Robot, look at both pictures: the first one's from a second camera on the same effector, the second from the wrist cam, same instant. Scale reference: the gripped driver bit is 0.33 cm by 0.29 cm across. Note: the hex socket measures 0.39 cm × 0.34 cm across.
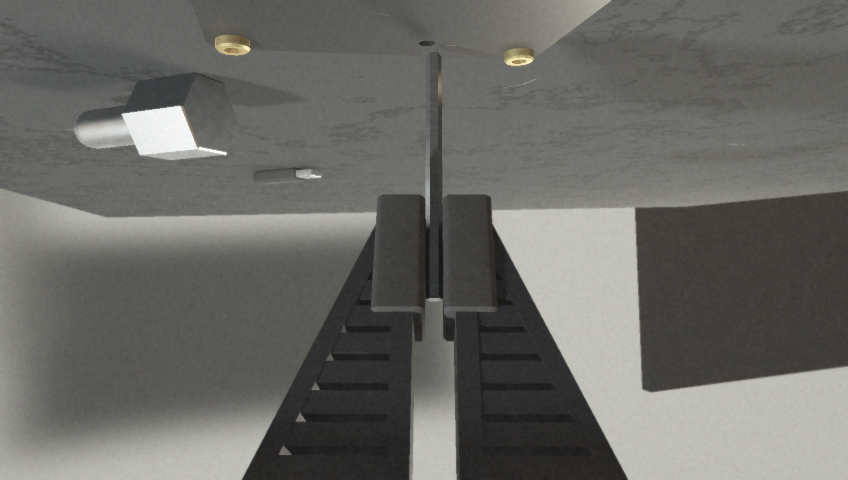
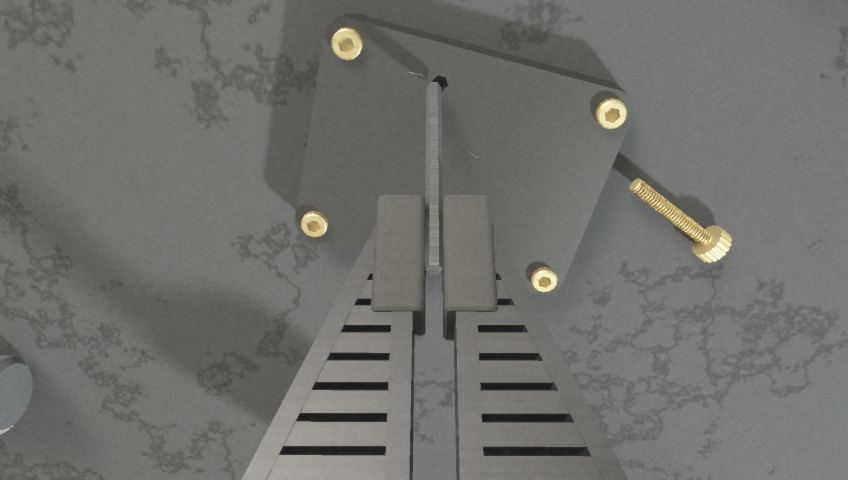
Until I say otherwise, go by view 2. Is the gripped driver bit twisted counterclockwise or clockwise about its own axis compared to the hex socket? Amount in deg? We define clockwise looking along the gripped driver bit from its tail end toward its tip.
counterclockwise, 14°

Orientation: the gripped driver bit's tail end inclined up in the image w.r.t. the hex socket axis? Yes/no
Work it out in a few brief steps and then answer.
Tip at (433, 86)
50 mm back along its center line: (434, 248)
If it were straight, that would be at (422, 162)
The difference has a component of 93.1 px down in the image
At about 5.47 px/mm, that's 93.1 / 5.47 = 17.0 mm
Its tail end leans asin(17.0 / 50) = 20° that way, so its tip points up in the image
Answer: no

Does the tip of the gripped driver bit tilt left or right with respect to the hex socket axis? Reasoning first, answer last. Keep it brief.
Tip at (433, 86)
50 mm back along its center line: (434, 248)
If it were straight, that would be at (422, 162)
The difference has a component of 10.8 px right
At about 6.01 px/mm, that's 10.8 / 6.01 = 1.8 mm
Its tail end leans asin(1.8 / 50) = 2° that way, so its tip points left
Answer: left

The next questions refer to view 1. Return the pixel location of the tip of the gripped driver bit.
(433, 55)

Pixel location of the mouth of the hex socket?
(427, 43)

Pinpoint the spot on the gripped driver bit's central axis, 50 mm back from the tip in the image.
(434, 275)

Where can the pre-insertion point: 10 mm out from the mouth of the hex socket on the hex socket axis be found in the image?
(428, 89)

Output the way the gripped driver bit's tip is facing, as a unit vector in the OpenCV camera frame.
[0.00, -0.94, 0.35]

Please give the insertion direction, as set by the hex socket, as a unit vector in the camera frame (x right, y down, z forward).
[-0.04, -1.00, 0.01]

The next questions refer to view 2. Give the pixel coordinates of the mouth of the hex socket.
(440, 83)

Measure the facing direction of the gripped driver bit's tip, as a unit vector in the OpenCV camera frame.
[0.01, -0.74, 0.68]

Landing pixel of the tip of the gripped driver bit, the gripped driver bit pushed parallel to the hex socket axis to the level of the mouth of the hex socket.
(434, 84)

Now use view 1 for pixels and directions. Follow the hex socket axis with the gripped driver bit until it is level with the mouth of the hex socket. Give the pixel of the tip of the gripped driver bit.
(433, 42)

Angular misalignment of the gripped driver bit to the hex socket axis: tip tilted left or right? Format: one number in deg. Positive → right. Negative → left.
2
